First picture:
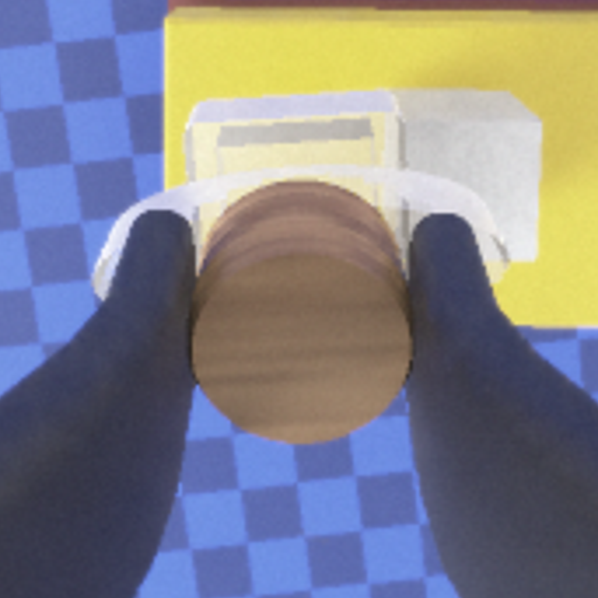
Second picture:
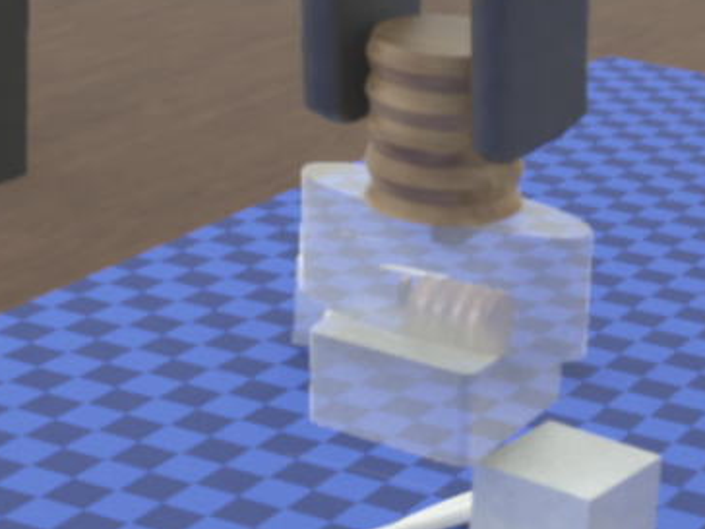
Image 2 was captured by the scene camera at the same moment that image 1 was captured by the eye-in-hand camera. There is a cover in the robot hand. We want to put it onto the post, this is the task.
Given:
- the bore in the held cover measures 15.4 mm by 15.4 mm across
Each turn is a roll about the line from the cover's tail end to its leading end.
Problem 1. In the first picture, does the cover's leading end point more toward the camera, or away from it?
away

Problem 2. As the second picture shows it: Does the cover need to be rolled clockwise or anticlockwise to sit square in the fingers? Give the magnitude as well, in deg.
clockwise, 4°

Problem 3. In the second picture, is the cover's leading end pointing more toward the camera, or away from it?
away

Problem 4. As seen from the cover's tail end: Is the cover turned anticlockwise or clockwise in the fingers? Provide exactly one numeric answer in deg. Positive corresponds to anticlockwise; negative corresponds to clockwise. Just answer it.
4
